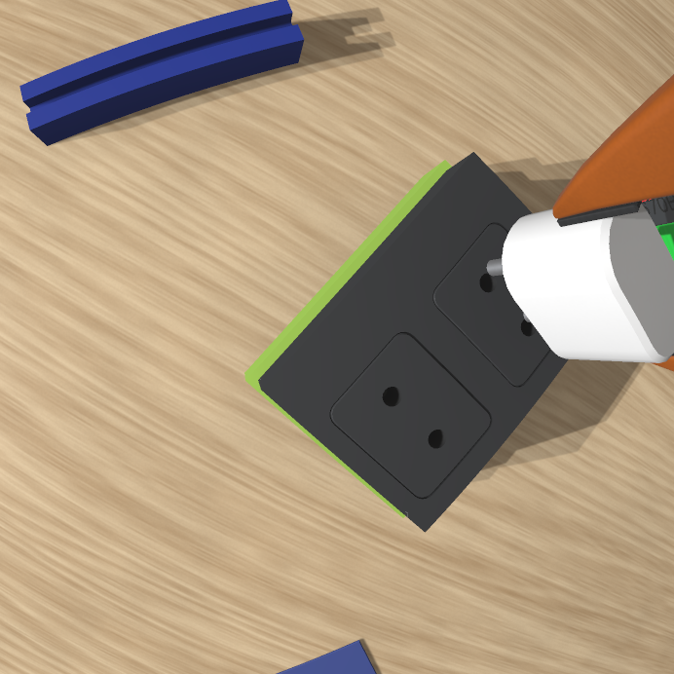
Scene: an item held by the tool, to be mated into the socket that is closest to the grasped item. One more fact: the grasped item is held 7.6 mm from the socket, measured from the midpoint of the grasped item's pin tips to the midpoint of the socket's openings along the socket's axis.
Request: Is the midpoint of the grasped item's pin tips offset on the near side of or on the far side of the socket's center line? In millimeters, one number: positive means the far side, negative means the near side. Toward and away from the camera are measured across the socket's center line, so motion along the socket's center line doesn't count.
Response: -3.6
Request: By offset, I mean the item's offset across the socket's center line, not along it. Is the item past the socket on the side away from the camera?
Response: No
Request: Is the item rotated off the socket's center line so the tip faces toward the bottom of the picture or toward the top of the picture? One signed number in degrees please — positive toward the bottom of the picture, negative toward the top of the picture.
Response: 0
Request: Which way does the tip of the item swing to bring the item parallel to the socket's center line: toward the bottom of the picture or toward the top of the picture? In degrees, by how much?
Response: 0°
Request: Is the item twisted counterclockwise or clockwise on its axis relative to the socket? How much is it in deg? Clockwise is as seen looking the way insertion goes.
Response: 1° counterclockwise
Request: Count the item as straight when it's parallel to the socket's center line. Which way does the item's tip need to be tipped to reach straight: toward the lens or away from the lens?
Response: Away from the lens, by 16°.
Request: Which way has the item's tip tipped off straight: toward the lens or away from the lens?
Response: Toward the lens, by 16°.
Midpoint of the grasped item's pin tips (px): (510, 291)
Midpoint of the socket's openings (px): (509, 305)
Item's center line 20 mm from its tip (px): (563, 287)
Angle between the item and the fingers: 0°
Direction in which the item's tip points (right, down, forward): [-0.35, 0.00, 0.94]
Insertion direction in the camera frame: [-0.07, -0.03, 1.00]
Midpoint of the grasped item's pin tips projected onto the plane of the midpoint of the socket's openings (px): (497, 293)
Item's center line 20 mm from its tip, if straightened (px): (547, 288)
